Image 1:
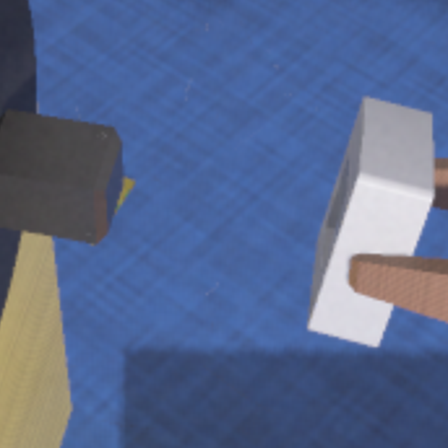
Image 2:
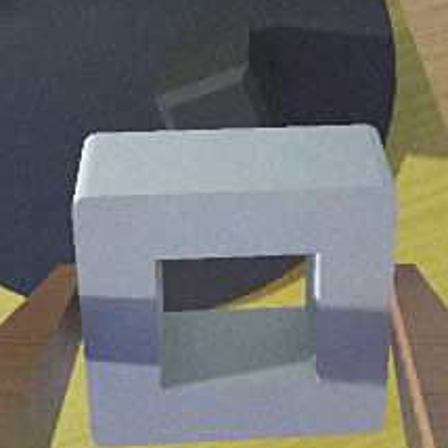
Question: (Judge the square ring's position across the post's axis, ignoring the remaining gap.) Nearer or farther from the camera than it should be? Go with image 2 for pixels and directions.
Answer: nearer
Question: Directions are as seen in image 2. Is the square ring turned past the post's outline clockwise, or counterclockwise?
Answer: clockwise
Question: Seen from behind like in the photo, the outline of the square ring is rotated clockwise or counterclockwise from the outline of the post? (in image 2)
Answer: clockwise
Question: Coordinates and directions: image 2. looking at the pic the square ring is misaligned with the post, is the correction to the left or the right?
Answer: to the left
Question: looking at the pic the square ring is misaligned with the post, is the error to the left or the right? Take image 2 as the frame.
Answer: to the right
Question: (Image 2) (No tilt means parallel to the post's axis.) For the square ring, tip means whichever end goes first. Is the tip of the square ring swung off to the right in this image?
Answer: No.
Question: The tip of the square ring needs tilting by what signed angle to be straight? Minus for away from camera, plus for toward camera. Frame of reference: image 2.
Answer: -7°
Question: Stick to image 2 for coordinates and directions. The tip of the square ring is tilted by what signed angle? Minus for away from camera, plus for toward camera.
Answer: +7°
